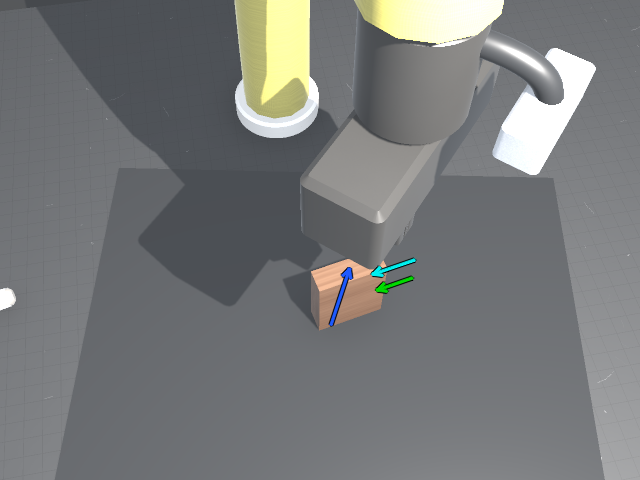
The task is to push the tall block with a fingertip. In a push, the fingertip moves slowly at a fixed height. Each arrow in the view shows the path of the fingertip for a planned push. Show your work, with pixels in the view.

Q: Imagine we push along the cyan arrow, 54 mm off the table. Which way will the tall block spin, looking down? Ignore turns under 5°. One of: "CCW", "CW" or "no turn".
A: Center of mass: (347, 291)
Path: (414, 260) to (373, 274)
The line of the push goes through the center of mass.
That leaves almost no lever to turn it.
Answer: no turn
